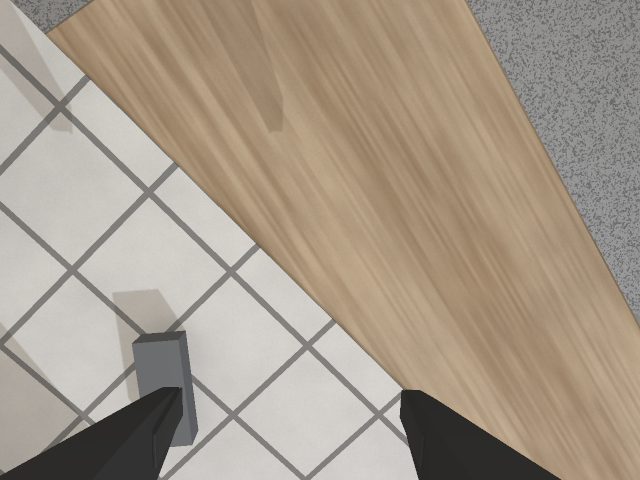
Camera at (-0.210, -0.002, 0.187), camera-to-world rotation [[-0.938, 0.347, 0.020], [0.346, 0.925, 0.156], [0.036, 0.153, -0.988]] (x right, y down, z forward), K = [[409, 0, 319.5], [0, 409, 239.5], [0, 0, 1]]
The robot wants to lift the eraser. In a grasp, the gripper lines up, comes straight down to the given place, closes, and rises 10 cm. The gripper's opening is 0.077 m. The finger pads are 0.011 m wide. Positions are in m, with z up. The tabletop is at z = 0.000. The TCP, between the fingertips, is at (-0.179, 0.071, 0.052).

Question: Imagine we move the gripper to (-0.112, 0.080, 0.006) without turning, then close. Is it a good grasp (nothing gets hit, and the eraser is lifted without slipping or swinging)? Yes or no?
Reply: Yes

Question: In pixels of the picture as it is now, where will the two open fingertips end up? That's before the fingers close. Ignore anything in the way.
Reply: (86, 414) and (251, 415)

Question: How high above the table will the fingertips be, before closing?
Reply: 0.006 m
